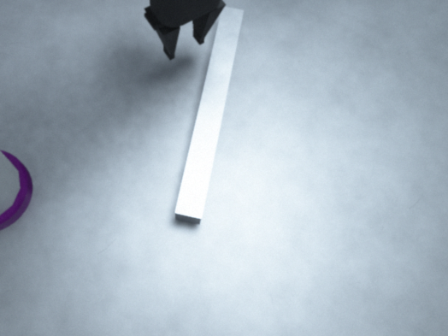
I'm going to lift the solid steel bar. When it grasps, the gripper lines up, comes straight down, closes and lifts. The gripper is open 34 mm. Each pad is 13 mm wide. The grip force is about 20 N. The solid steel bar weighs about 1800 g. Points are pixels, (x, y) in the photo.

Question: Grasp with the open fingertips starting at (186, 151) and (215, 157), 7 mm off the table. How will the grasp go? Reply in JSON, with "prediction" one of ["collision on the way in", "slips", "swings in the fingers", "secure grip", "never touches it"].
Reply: {"prediction": "swings in the fingers"}
